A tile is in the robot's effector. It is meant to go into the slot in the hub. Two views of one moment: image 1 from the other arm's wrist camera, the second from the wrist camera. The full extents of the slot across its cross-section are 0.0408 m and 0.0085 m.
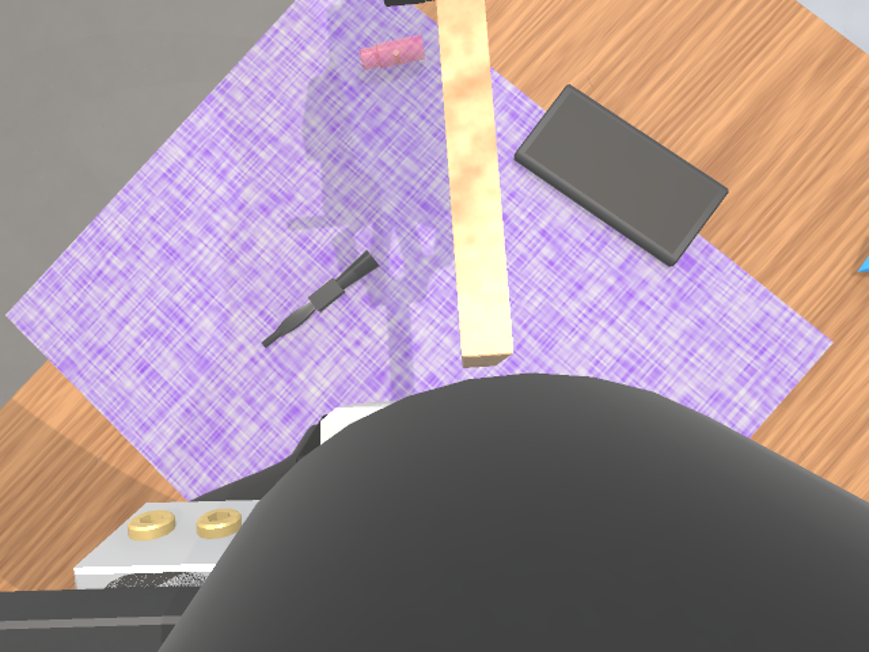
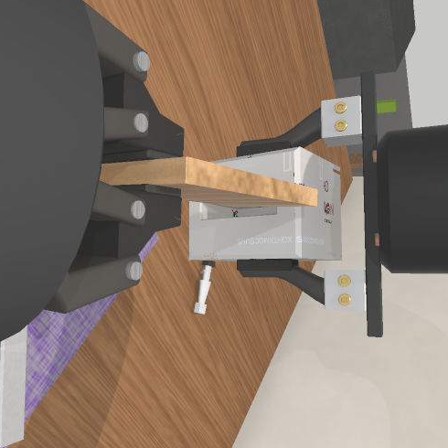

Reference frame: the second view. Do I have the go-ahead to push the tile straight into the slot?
No. Tilt the tile's tail end 2° up in the image, pivoting on its tip. Turn it 4° counterclockwise, as seen from its tail end. Shift the tile 8 mm down in the image and 21 mm away from the camera. Then guide it straight in.
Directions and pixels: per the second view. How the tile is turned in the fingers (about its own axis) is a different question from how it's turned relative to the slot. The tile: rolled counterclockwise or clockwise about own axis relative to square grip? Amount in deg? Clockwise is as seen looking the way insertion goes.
0°
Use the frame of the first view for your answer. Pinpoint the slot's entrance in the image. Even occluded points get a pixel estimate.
(465, 401)
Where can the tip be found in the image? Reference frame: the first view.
(482, 362)
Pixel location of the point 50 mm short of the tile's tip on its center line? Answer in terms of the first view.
(461, 80)
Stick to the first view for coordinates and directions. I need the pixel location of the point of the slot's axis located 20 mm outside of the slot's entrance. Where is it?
(463, 305)
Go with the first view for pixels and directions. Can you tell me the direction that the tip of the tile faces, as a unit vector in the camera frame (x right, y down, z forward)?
[0.07, 0.99, -0.11]
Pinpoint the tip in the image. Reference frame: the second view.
(273, 198)
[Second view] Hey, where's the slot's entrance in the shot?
(236, 207)
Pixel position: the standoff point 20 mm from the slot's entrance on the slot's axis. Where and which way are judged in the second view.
(212, 202)
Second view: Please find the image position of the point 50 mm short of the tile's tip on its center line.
(206, 186)
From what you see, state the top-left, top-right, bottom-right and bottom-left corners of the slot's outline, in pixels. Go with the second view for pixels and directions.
(200, 202), (275, 194), (276, 213), (200, 219)
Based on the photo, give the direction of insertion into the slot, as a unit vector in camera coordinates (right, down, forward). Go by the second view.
[0.60, 0.06, 0.80]
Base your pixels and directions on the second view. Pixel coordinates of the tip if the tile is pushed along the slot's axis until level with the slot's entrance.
(280, 200)
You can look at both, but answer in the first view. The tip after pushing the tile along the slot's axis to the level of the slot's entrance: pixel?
(483, 403)
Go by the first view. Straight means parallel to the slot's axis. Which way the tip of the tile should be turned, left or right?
It should be turned to the left.
